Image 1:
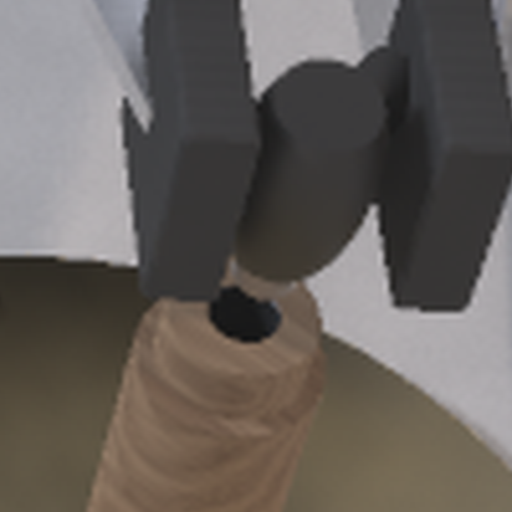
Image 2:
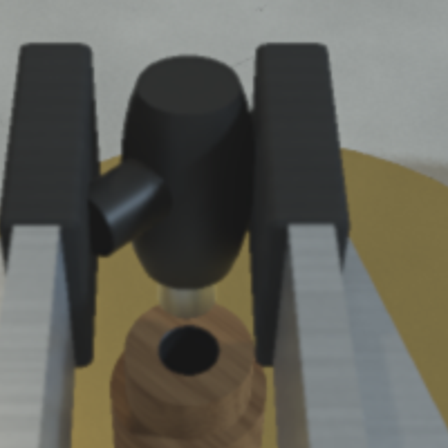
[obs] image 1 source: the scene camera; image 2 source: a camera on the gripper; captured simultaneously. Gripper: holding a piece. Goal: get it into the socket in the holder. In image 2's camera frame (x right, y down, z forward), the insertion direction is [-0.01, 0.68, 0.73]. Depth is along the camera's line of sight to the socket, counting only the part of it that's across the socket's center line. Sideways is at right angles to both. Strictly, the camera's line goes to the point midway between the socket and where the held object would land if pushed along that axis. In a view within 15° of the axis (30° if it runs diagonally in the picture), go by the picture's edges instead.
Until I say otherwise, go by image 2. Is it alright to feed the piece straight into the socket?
No. Swing the piece's upper end 7° closer to the camera, pivoting on its tip. Shift the piece 1.3 mm closer to the camera. Then guide it straight in.
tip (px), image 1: (263, 272)
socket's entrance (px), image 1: (243, 313)
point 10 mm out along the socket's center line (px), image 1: (262, 252)
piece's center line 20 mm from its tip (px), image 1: (305, 165)
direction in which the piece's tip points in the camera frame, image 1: [-0.03, 0.54, 0.84]
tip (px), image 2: (186, 299)
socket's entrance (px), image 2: (188, 350)
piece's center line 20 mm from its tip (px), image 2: (187, 166)
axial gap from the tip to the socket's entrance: 8.4 mm
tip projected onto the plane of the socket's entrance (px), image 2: (186, 341)
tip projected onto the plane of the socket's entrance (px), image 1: (248, 323)
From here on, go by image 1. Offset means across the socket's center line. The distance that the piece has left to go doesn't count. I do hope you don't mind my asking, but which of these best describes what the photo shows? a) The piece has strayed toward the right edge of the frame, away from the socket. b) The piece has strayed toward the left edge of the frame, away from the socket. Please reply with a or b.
a
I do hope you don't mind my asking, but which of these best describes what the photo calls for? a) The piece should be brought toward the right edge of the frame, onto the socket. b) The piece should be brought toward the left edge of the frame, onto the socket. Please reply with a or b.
b
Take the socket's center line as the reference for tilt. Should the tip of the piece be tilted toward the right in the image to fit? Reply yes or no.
yes
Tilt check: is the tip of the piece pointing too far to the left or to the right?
left
